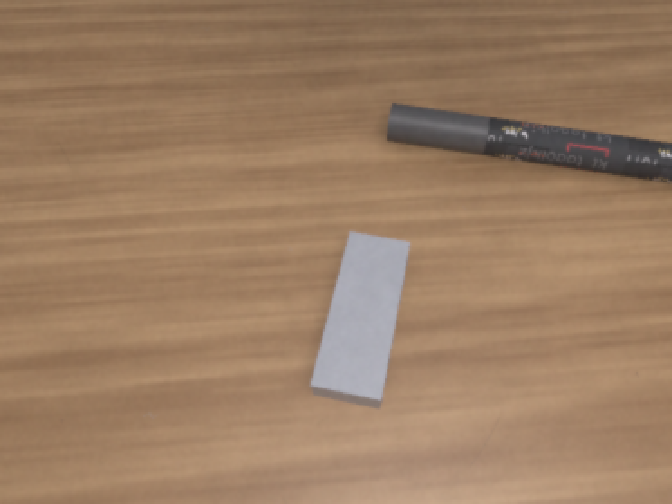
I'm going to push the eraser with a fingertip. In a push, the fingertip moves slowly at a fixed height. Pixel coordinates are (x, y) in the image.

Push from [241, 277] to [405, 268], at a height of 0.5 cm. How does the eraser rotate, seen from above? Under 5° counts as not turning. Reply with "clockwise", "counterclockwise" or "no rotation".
clockwise
